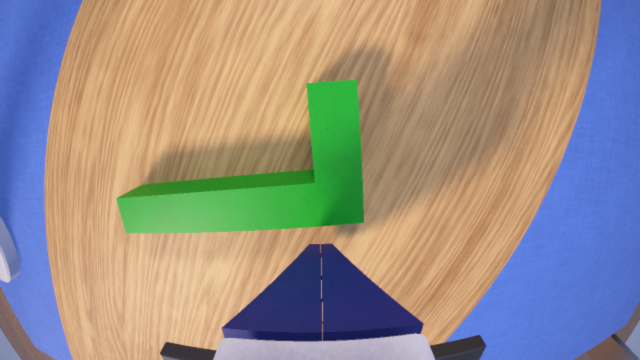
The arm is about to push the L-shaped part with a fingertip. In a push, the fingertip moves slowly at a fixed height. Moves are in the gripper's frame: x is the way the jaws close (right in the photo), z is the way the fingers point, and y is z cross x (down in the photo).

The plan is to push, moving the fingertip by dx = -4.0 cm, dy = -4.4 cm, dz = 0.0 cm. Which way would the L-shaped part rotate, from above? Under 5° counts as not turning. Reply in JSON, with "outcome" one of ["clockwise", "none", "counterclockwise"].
{"outcome": "none"}

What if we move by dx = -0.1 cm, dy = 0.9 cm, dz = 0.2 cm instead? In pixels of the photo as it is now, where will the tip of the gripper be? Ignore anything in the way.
[318, 270]

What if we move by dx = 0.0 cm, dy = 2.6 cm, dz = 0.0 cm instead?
[321, 297]
